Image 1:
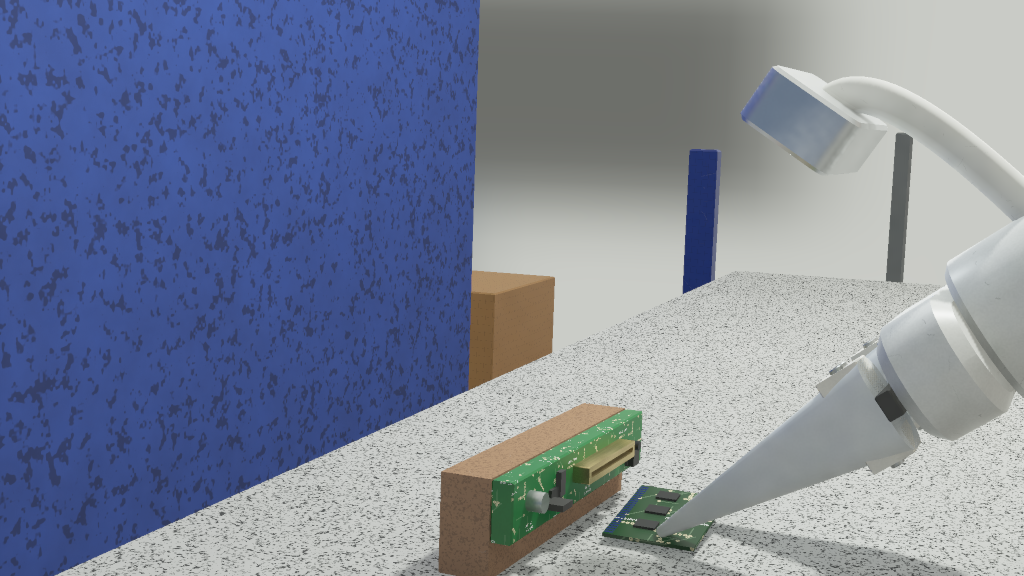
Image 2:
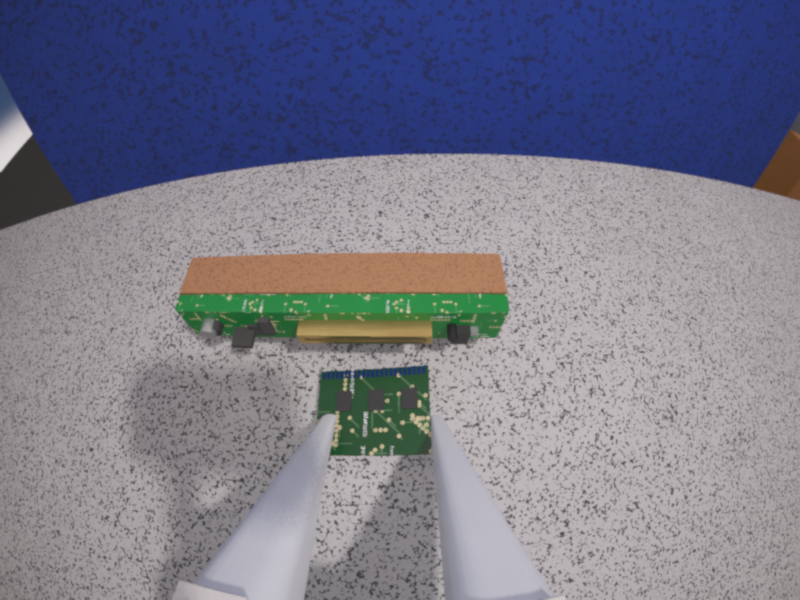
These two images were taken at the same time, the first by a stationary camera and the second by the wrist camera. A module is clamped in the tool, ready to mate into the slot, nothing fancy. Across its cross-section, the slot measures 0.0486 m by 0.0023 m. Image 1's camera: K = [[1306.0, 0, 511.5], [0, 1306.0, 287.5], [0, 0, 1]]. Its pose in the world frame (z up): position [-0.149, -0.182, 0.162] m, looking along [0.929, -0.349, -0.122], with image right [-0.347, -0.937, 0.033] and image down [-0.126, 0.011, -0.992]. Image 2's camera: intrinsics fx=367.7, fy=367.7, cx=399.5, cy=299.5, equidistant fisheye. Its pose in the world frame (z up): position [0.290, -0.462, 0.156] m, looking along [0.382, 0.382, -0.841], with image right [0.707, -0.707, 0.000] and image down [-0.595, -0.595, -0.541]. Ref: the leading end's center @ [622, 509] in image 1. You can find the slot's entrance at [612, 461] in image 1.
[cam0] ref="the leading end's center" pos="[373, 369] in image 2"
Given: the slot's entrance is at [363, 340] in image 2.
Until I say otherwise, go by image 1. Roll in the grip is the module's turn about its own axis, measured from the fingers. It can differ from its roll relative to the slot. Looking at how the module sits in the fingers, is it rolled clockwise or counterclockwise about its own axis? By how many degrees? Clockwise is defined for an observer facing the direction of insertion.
Counterclockwise, 10 degrees
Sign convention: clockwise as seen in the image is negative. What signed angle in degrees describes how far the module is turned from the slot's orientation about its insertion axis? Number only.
10
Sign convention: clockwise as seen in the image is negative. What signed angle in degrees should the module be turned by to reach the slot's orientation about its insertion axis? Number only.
-10
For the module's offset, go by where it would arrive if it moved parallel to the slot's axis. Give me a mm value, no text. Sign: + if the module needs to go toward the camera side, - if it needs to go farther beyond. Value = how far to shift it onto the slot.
8.0
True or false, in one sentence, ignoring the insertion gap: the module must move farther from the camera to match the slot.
False, it must not move farther from the camera.
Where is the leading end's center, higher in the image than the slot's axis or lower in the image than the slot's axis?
Lower
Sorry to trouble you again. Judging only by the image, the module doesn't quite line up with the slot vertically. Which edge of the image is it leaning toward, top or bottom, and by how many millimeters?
Bottom, 18.6 mm
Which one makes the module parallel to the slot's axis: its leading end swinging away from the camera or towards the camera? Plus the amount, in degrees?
0 degrees
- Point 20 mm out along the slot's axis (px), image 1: [659, 468]
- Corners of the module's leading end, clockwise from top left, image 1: [640, 485], [640, 488], [602, 535], [602, 532]
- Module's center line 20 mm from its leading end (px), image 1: [668, 517]
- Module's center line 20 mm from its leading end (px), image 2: [372, 413]
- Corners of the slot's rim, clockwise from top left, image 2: [302, 338], [426, 338], [426, 341], [304, 340]
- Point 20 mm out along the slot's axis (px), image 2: [361, 388]
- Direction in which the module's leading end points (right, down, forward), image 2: [-0.01, -0.84, 0.54]
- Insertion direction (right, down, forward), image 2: [0.00, -0.84, 0.54]
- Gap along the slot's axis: 4.1 mm
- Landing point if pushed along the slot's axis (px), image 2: [373, 360]
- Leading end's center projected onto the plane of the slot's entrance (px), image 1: [612, 508]
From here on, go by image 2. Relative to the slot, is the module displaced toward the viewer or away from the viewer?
Away from the viewer
